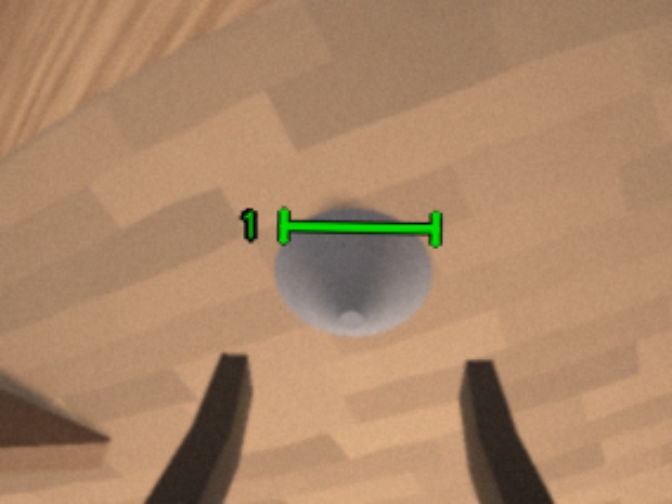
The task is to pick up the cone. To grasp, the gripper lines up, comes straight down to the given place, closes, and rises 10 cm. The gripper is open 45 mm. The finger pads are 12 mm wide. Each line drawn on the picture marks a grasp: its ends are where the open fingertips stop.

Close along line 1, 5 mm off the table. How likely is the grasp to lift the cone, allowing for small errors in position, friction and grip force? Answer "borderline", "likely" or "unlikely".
unlikely
